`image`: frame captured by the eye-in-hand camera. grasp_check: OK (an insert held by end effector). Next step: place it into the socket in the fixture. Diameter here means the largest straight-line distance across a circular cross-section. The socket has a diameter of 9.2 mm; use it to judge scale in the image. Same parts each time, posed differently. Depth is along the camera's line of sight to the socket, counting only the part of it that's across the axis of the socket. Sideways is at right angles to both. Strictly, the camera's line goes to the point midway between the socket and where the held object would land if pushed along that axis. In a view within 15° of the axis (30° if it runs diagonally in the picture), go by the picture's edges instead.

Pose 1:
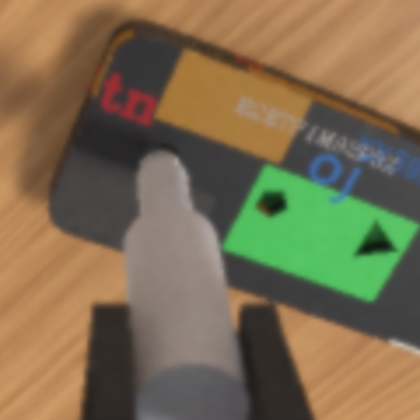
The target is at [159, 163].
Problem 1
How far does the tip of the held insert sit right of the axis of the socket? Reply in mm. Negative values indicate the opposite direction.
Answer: 0.0
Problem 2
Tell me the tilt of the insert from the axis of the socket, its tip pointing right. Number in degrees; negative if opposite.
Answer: 0
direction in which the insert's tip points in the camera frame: [-0.02, -0.63, 0.78]

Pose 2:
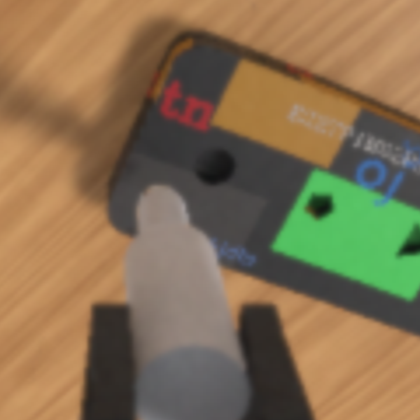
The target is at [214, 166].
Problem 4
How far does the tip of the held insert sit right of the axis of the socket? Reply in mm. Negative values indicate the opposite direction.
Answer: -13.0
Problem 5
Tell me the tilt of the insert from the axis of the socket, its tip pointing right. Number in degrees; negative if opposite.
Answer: -1
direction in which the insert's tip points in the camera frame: [-0.02, -0.52, 0.85]

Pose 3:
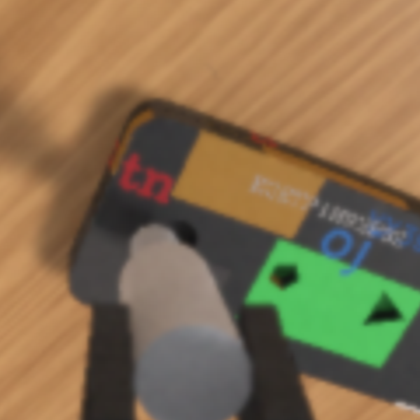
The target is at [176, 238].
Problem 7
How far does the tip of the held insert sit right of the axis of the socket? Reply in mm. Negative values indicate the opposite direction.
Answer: -5.2
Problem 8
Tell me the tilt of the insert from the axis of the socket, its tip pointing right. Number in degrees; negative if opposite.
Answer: -3
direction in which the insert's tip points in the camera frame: [-0.04, -0.39, 0.92]

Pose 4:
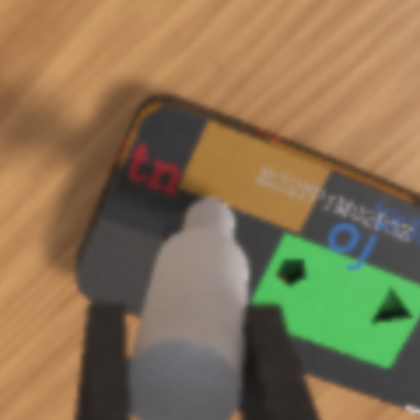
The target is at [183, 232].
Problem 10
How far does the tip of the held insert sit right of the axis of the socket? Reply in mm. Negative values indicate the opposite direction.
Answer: 6.5
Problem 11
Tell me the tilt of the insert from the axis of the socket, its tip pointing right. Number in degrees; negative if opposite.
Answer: 8
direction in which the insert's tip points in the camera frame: [0.14, -0.48, 0.86]

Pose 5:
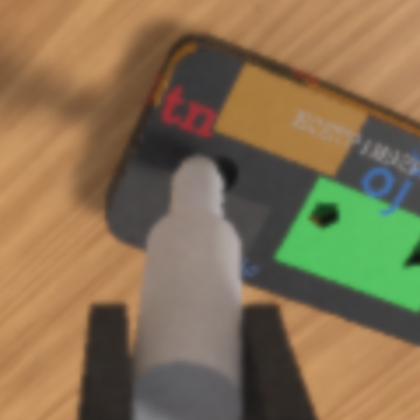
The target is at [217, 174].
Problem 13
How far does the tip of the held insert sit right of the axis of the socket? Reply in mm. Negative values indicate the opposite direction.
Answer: -3.9
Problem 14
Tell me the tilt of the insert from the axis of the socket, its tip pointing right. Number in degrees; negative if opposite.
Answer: 6
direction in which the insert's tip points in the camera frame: [0.10, -0.61, 0.78]

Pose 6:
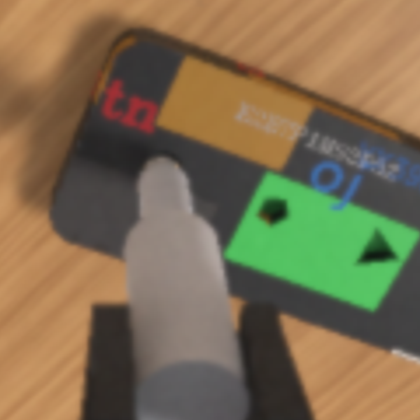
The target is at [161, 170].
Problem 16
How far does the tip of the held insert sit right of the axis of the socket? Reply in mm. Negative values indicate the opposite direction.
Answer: 0.0
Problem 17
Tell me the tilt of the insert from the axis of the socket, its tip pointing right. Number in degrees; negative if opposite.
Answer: 0
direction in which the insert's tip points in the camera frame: [-0.01, -0.61, 0.79]

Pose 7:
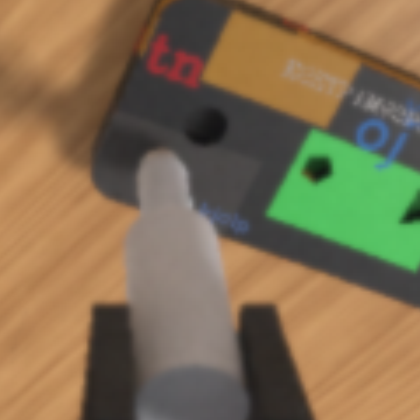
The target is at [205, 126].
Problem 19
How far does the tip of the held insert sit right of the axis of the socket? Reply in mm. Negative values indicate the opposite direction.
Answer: -10.6
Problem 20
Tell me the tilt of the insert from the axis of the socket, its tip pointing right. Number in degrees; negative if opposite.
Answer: 0
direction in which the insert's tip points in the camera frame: [-0.02, -0.64, 0.77]

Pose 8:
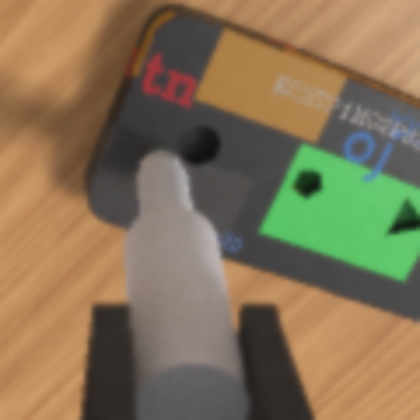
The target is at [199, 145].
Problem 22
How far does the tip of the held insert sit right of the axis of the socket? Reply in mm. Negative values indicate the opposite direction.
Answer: -9.3
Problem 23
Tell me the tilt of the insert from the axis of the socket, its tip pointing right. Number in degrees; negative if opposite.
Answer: 6
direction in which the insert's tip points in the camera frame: [-0.02, -0.63, 0.78]
